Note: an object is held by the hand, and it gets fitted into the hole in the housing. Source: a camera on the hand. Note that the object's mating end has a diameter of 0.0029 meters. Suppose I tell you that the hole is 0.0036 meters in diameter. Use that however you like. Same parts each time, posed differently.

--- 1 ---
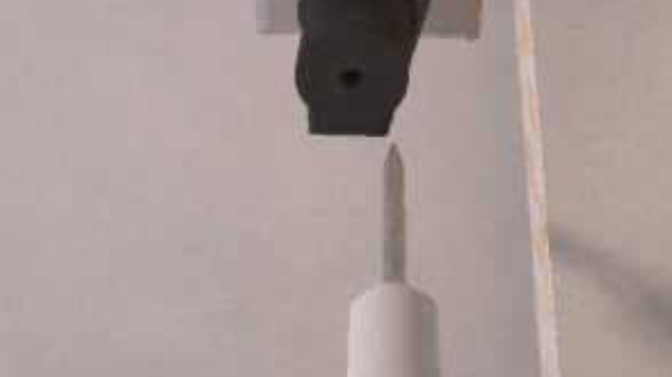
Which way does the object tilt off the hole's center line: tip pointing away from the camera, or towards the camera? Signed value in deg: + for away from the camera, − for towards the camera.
-9
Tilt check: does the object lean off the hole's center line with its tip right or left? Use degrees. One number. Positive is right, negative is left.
-2
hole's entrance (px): [351, 79]
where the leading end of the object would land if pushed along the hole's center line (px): [396, 71]

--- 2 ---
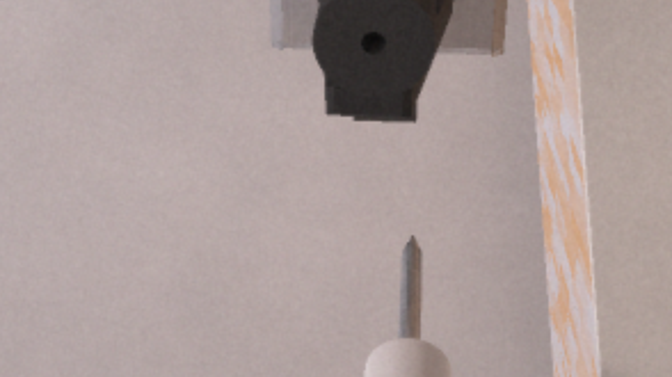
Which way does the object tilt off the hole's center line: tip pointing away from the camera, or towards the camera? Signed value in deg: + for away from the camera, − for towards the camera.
0
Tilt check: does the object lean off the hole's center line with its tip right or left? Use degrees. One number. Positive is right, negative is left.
0
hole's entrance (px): [373, 43]
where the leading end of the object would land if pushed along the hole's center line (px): [413, 202]

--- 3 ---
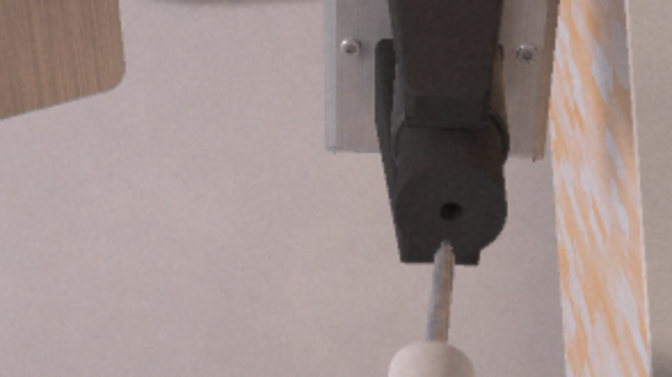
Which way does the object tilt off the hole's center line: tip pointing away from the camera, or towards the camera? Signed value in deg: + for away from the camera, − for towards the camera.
1
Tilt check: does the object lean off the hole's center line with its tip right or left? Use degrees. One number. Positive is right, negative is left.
4
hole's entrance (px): [451, 211]
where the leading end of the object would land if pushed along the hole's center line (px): [446, 197]
